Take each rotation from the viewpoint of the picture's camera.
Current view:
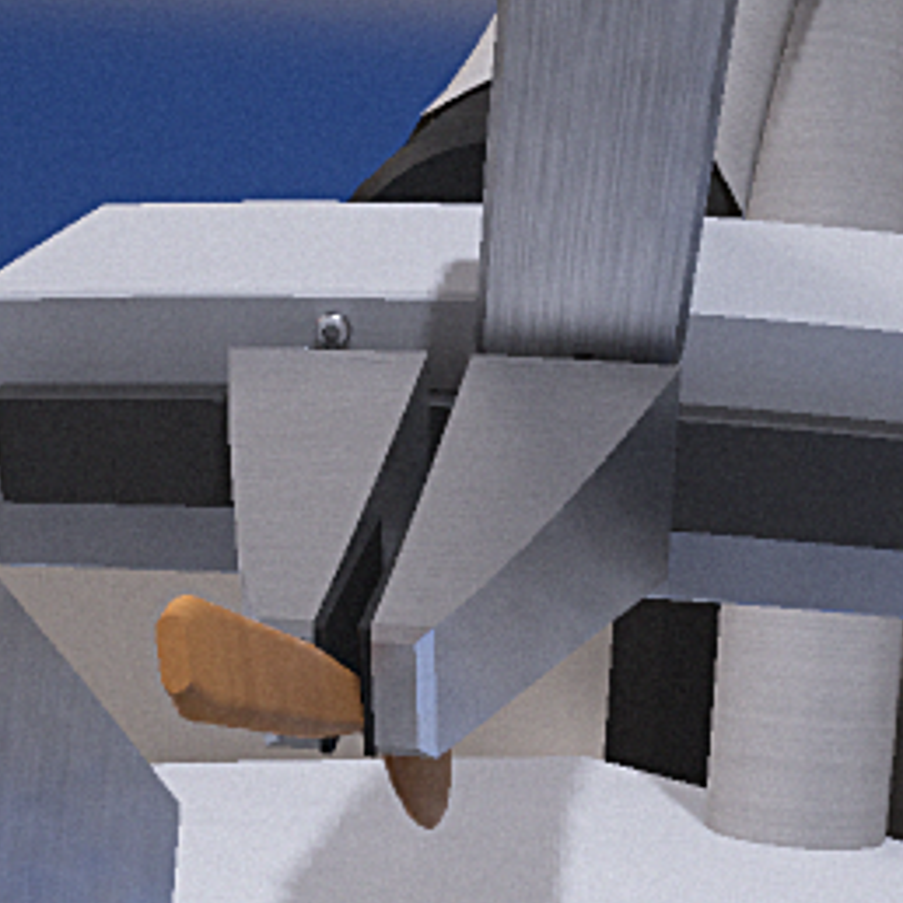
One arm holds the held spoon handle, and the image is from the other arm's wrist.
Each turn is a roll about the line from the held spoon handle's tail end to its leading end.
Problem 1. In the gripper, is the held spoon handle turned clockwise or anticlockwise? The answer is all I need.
Anticlockwise
